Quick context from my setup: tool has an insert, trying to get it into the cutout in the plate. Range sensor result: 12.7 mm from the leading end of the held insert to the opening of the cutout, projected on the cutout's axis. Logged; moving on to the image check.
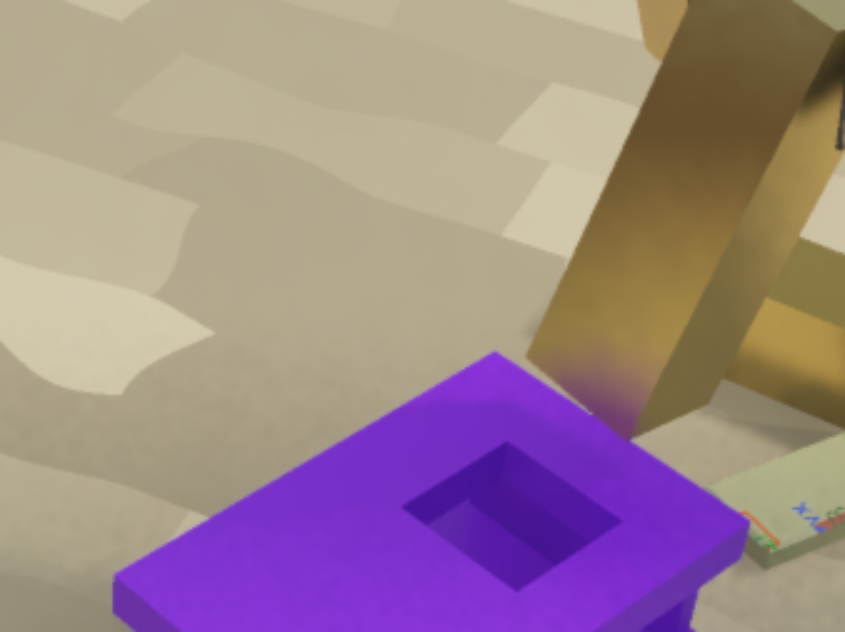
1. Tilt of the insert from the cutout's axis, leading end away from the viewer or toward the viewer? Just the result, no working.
toward
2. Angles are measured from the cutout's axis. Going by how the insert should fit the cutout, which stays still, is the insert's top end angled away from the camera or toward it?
The top end is angled 5 degrees away from the camera.
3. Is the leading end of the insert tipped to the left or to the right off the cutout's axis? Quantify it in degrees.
13° left
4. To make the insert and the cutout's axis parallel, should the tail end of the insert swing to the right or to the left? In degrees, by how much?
13° left
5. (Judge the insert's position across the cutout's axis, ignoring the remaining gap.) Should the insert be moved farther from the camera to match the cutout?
No
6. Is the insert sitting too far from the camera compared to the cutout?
Yes
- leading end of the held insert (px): [617, 380]
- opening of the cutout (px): [511, 514]
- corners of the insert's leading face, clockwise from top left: [524, 357], [609, 323], [708, 404], [625, 442]
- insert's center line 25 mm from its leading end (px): [698, 218]
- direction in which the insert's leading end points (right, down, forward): [-0.26, 0.73, 0.64]
